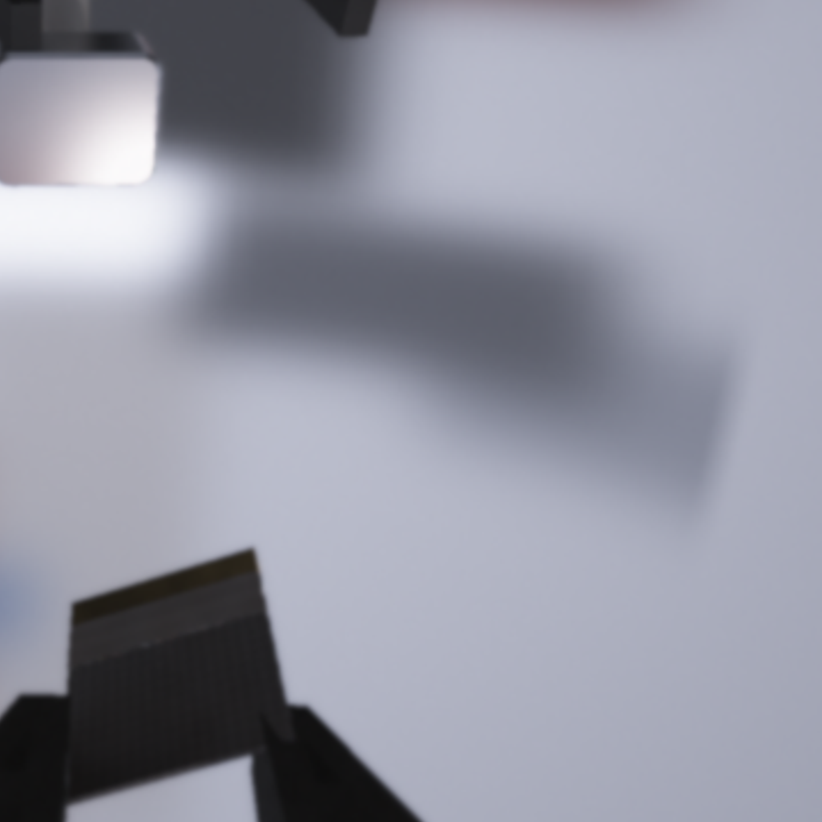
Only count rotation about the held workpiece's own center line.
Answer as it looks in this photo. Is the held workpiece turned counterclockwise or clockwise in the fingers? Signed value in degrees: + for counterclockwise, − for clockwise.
23
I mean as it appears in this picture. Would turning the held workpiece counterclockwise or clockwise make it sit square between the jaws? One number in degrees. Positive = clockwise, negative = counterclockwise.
23
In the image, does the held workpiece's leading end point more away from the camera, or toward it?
away
